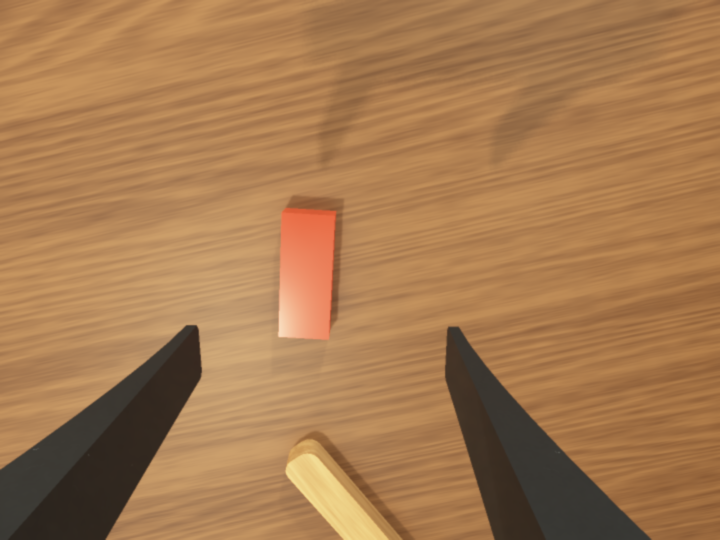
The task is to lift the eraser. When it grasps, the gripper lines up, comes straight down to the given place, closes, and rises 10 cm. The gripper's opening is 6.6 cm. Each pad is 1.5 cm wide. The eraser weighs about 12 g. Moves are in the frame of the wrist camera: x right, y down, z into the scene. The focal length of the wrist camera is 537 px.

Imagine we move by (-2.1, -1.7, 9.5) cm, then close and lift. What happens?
It's held firmly, and lifts cleanly.
